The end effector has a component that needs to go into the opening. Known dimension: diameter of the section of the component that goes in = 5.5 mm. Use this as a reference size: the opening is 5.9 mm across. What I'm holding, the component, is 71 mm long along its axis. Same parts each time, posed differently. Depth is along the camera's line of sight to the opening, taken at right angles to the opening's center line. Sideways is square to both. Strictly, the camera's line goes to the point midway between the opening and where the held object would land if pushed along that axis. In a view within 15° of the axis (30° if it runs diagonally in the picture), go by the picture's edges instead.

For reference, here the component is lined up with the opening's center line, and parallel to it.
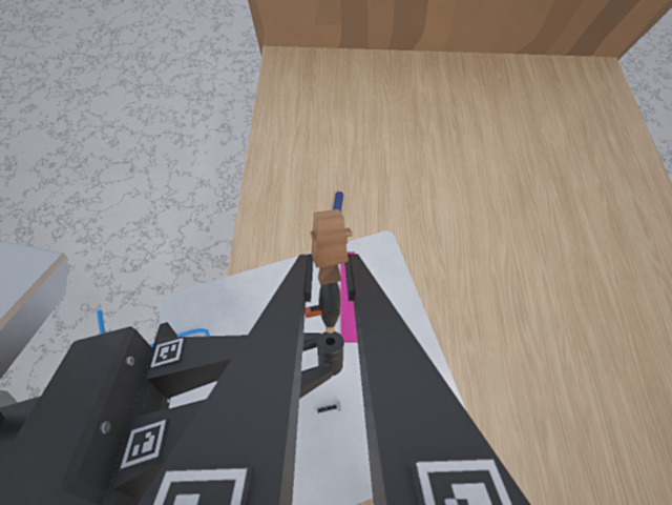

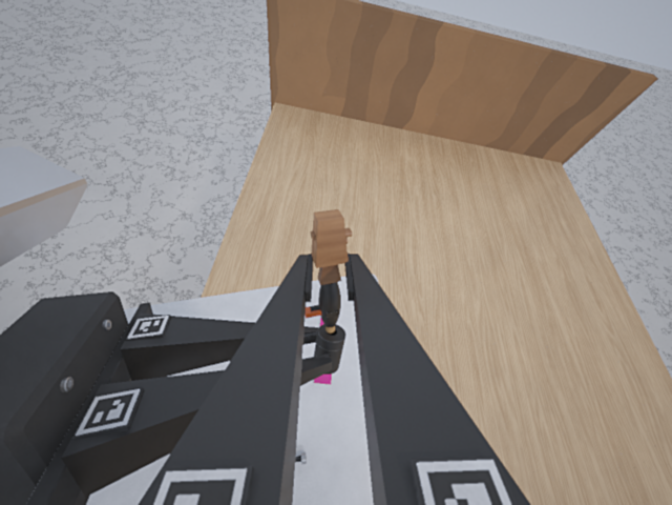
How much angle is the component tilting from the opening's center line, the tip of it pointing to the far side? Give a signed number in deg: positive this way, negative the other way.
14
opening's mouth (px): (332, 331)
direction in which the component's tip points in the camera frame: [0.00, 0.81, 0.58]
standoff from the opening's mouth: 1 mm

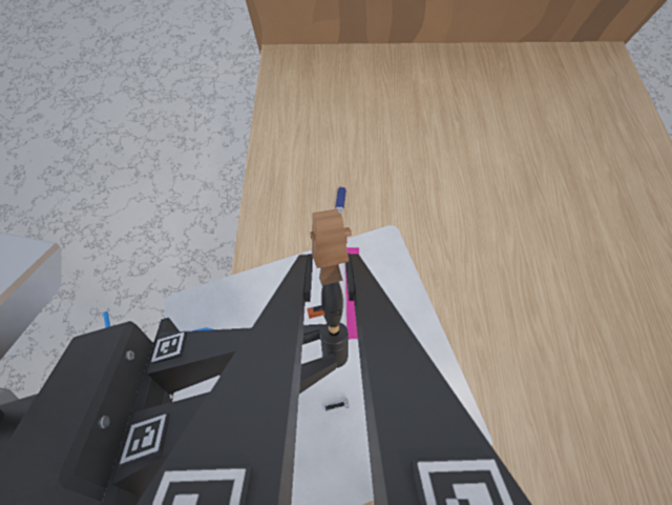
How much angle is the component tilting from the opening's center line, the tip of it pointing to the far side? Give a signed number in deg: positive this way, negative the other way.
0
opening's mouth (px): (334, 331)
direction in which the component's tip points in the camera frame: [0.03, 0.81, 0.58]
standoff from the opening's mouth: 2 mm

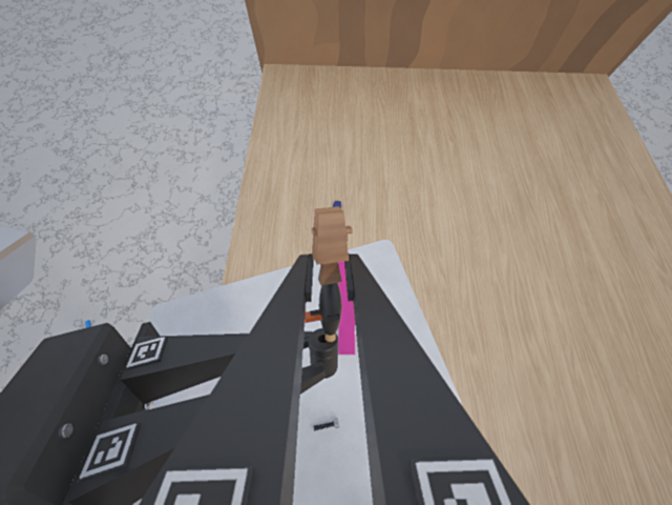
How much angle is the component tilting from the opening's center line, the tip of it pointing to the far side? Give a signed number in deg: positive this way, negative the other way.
-4
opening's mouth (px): (323, 338)
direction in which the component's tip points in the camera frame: [0.00, 0.89, 0.46]
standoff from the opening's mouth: 0 mm

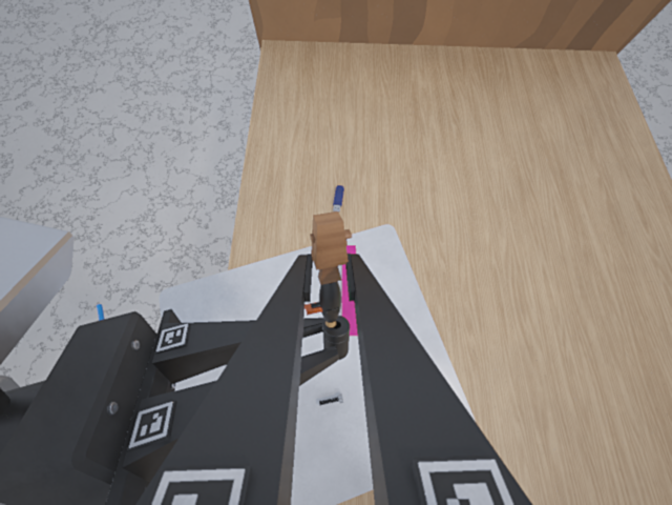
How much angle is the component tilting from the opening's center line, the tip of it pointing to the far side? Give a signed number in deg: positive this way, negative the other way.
5
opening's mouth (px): (336, 324)
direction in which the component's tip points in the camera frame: [0.00, 0.76, 0.65]
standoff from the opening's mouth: 3 mm

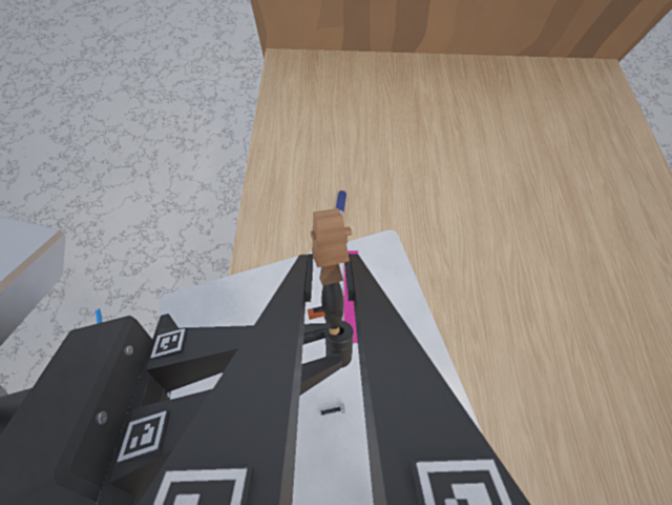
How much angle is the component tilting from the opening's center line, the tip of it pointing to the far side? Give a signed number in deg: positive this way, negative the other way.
0
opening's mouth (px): (339, 330)
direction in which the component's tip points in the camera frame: [0.03, 0.83, 0.56]
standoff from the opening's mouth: 0 mm

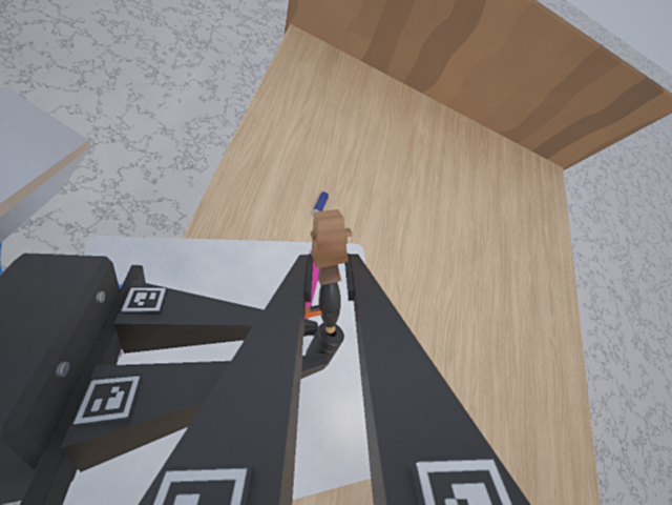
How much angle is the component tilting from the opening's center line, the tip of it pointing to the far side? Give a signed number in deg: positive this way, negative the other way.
10
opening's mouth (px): (331, 332)
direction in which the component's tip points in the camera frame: [0.00, 0.81, 0.58]
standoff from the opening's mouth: 2 mm

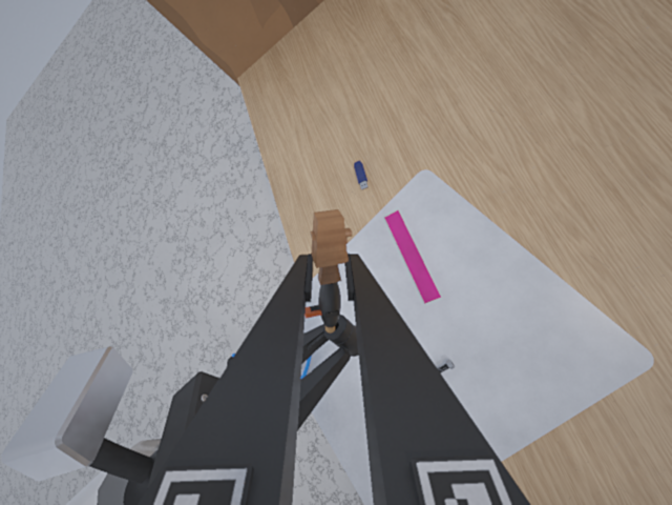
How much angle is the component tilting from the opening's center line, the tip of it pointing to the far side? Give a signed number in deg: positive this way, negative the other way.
20
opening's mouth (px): (334, 326)
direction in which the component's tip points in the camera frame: [0.00, 0.81, 0.58]
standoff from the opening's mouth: 5 mm
